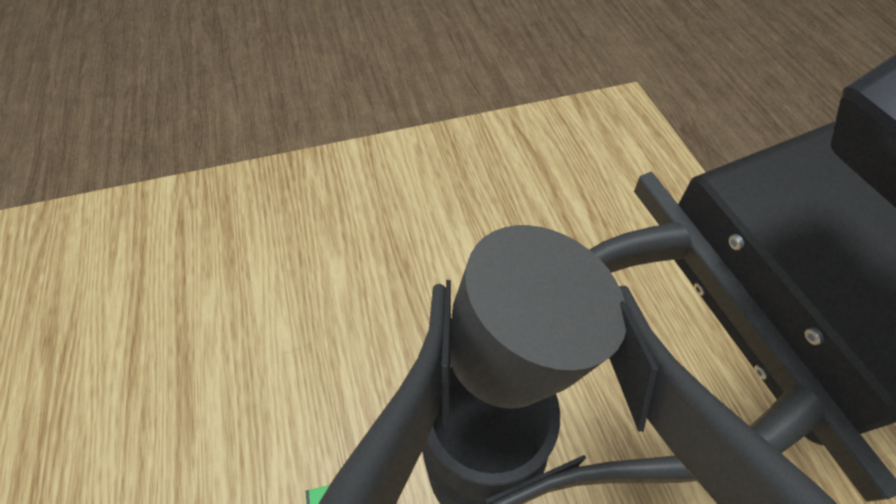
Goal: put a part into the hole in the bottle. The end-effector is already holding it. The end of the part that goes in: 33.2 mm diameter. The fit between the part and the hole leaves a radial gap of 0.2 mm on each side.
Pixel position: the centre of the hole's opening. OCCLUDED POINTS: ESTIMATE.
x=490, y=409
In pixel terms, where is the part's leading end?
x=501, y=354
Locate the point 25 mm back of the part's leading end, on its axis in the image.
x=540, y=300
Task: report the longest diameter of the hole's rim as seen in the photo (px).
122 px
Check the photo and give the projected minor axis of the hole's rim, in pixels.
116 px
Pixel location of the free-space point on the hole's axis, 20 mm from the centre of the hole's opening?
x=494, y=386
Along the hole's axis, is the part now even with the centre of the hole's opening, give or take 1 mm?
no
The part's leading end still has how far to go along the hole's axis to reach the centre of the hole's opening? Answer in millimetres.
26 mm
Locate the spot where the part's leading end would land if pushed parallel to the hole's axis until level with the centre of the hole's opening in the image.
x=495, y=388
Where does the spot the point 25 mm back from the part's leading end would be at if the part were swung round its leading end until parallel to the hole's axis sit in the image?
x=510, y=309
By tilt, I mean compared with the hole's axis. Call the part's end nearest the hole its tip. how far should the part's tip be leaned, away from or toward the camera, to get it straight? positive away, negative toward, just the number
+9°
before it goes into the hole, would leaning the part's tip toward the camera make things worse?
yes
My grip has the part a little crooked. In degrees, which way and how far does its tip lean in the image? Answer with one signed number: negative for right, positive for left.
14°
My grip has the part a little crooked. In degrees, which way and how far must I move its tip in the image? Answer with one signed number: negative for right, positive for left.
-14°
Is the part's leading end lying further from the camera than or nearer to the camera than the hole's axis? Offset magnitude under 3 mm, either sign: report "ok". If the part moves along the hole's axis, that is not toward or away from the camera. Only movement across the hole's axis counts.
further
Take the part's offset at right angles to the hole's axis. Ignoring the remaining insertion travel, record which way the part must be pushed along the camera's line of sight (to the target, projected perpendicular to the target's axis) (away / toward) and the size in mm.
Toward, 6 mm
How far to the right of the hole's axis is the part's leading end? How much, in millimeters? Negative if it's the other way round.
0
